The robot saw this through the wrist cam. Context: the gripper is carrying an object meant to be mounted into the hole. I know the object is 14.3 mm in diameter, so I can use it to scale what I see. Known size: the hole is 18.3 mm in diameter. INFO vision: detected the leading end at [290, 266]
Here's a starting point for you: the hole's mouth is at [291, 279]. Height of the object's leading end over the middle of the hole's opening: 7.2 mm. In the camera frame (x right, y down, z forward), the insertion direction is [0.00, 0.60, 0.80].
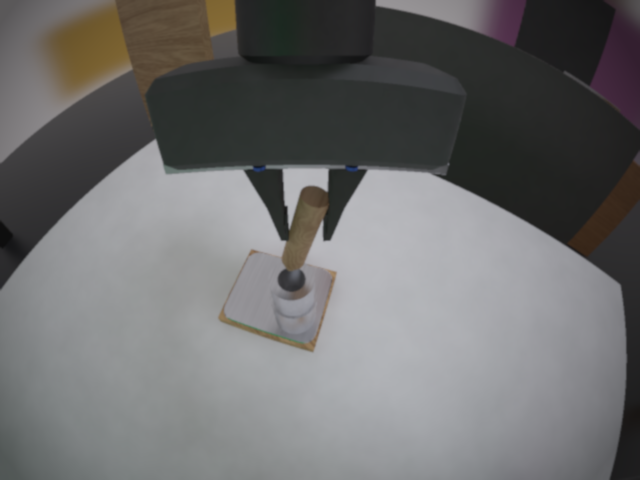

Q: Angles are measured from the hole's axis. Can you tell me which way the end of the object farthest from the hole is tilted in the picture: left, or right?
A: Right
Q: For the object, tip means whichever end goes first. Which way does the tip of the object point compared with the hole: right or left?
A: Left
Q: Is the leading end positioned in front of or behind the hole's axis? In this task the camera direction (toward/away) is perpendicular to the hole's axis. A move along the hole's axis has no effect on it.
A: behind
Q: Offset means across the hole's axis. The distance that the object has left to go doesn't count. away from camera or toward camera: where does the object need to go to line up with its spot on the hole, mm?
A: toward camera, 5.1 mm
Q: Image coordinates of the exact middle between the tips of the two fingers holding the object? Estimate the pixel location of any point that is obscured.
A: [305, 237]
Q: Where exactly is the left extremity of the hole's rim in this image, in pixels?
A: [277, 280]
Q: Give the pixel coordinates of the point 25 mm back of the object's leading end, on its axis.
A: [298, 243]
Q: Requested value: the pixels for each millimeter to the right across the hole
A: 1.6
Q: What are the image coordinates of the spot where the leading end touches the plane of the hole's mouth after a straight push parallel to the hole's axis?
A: [291, 272]
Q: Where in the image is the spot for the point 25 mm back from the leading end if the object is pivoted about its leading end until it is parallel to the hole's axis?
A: [288, 243]
